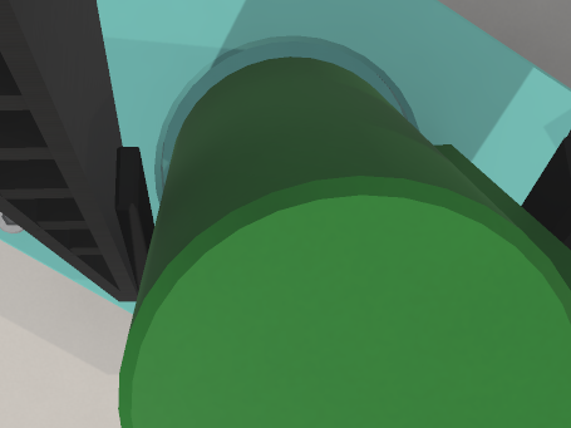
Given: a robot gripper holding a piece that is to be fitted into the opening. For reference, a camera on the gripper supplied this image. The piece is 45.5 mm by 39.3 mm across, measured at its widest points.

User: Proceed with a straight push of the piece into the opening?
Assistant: No. Twist the piece 33 degrees clockwise, as seen from its rear end. Then slide it straight in.
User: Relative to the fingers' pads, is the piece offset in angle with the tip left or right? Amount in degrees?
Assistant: 0 degrees
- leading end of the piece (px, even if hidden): [289, 177]
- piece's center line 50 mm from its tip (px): [319, 284]
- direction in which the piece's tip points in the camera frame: [0.01, -0.32, 0.95]
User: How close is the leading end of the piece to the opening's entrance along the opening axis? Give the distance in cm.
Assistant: Hard to tell from nearly end-on: about 0 to 1.2 cm. A side view would settle it.
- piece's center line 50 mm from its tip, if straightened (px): [319, 284]
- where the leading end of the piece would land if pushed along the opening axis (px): [289, 175]
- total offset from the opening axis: 0.0 cm
